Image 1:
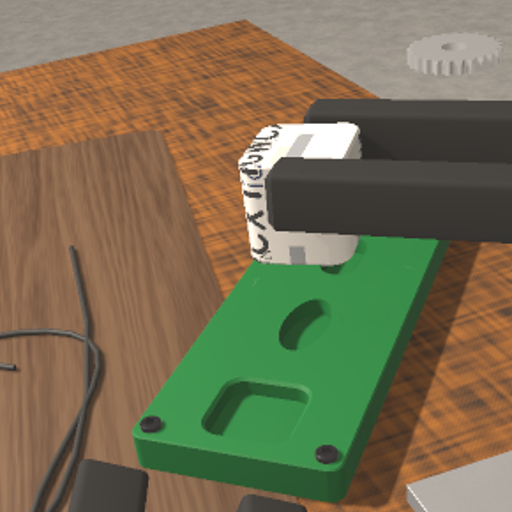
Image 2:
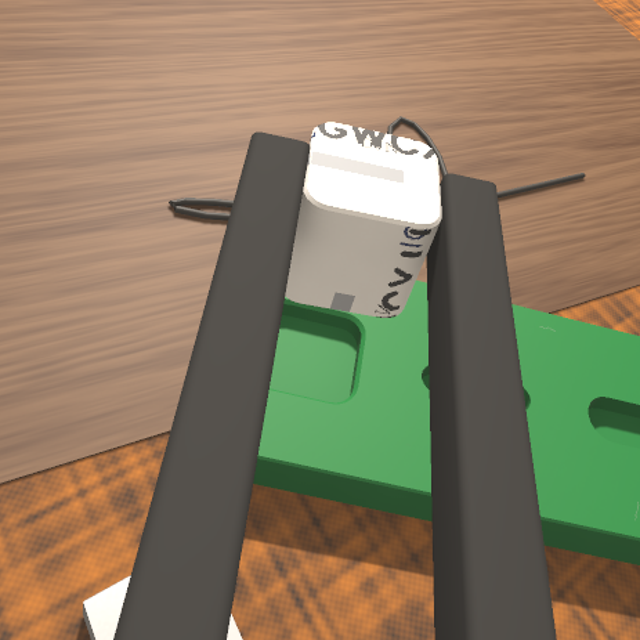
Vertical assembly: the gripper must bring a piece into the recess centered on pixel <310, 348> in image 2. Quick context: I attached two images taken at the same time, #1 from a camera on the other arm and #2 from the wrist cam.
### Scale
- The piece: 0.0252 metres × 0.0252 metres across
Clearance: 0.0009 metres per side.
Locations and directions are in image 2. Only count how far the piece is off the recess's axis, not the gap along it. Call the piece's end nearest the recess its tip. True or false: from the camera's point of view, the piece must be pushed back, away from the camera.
True

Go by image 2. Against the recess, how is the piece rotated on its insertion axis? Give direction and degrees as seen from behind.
Anticlockwise 4°

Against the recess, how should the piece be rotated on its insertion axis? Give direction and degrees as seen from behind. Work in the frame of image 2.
Clockwise 4°

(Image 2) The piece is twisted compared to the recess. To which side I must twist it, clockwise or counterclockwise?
Clockwise

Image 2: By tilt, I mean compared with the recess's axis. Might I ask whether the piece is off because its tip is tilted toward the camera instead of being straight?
Yes

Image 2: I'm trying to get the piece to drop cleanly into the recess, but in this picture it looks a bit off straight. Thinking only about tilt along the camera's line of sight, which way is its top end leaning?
Away from the camera

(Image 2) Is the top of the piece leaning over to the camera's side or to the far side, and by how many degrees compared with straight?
To the far side, 2 degrees.
